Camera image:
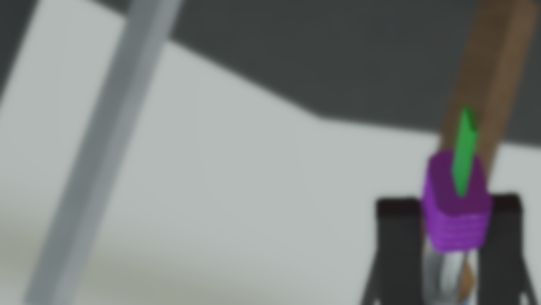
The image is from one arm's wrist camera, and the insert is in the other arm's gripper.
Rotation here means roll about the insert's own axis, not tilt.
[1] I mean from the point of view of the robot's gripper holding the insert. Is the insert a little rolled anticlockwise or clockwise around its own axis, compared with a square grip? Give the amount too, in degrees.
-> clockwise, 7.4°
